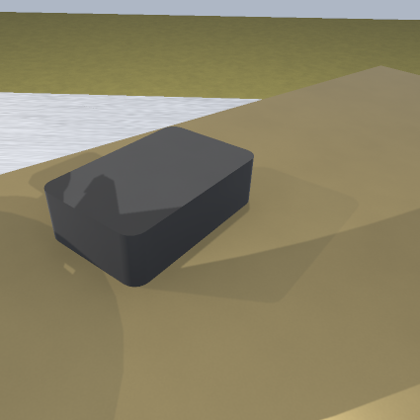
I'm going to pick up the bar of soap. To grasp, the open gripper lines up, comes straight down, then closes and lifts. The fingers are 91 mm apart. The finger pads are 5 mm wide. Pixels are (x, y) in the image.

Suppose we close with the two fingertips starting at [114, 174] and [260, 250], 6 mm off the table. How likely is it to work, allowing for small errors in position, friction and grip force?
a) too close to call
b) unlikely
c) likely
c
